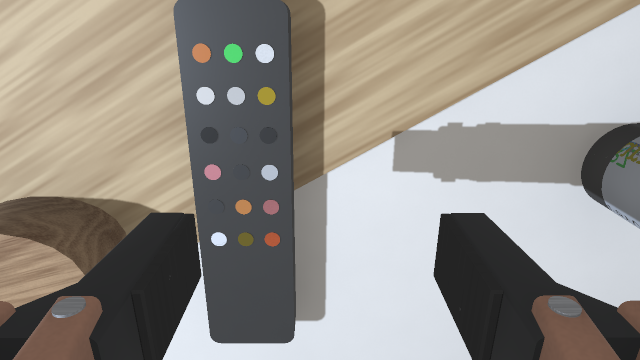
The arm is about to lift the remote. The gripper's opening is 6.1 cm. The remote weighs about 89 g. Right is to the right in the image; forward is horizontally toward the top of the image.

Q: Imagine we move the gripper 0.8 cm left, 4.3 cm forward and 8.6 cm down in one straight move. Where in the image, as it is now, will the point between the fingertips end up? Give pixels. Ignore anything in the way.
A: (299, 49)

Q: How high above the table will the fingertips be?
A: 0.1 cm

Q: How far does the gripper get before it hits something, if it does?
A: About 8.0 cm

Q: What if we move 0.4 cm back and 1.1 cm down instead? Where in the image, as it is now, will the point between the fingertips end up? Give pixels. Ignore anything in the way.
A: (317, 238)

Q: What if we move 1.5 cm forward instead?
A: (317, 190)

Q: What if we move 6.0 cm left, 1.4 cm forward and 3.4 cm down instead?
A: (131, 153)

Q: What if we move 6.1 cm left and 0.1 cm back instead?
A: (81, 249)

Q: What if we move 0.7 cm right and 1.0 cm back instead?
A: (343, 276)

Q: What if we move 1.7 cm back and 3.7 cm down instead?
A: (316, 233)

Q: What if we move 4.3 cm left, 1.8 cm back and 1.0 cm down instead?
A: (173, 282)

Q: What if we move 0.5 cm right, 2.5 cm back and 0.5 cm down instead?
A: (335, 312)
